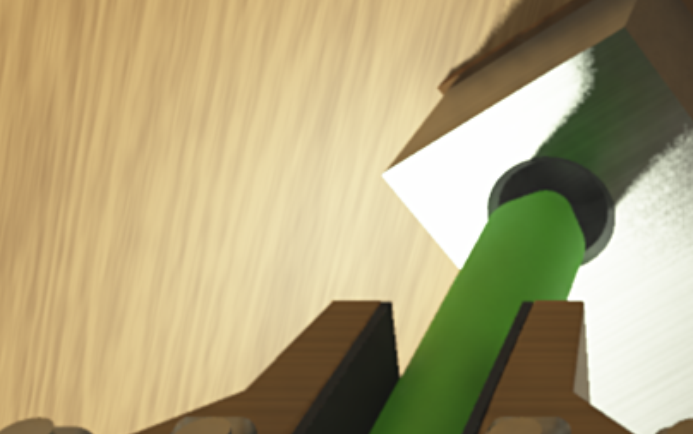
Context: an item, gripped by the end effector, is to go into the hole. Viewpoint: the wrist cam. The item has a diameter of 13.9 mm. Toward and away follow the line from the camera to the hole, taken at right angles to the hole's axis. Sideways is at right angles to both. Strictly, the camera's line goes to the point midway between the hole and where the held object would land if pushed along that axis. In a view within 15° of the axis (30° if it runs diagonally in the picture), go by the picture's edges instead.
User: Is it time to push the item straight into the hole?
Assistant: Yes. It's lined up and straight, so slide it straight in.
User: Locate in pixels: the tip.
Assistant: (547, 212)
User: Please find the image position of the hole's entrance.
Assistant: (551, 215)
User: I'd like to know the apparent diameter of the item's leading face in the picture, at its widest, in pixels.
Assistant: 50 px
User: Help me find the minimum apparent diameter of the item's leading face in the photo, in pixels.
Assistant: 43 px
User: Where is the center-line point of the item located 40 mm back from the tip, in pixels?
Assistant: (461, 401)
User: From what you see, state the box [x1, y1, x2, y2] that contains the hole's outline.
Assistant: [495, 165, 606, 263]
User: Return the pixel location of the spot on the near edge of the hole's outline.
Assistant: (571, 170)
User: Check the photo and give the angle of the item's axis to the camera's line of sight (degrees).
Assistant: 32°
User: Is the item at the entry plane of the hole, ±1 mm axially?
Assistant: Yes
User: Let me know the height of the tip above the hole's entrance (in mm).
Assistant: 0 mm
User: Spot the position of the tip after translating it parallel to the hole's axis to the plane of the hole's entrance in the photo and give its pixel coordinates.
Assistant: (547, 212)
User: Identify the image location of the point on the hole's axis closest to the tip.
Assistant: (550, 215)
